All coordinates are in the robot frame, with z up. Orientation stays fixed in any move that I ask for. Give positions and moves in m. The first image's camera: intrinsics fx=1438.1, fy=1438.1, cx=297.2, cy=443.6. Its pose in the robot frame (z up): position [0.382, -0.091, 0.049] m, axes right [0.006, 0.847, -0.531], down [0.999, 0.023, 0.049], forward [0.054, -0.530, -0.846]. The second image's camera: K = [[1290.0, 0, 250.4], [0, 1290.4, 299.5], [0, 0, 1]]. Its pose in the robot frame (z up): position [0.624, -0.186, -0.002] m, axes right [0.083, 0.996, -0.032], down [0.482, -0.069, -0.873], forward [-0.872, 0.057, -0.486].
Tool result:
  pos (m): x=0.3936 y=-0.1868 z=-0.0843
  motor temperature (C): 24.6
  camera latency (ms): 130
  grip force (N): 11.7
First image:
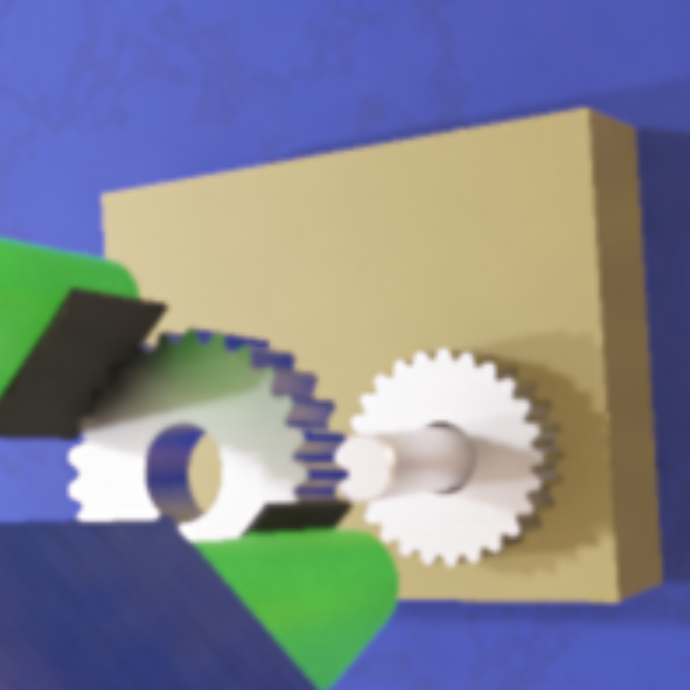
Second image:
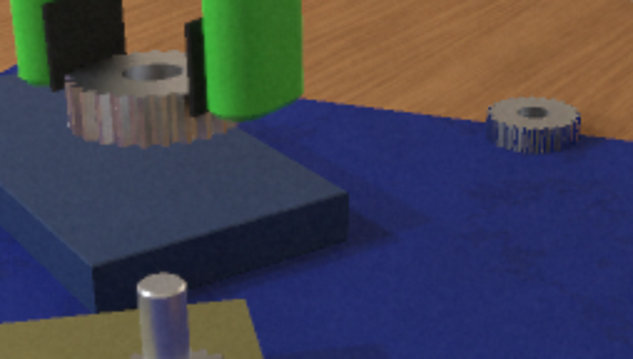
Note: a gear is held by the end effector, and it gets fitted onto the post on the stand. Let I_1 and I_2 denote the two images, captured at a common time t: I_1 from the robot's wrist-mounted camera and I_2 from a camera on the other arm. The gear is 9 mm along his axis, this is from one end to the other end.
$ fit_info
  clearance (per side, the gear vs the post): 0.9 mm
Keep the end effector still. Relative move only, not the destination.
x=0.0000 y=0.0000 z=0.0000
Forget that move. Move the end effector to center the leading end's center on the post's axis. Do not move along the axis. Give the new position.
x=0.3951 y=-0.1882 z=-0.0843
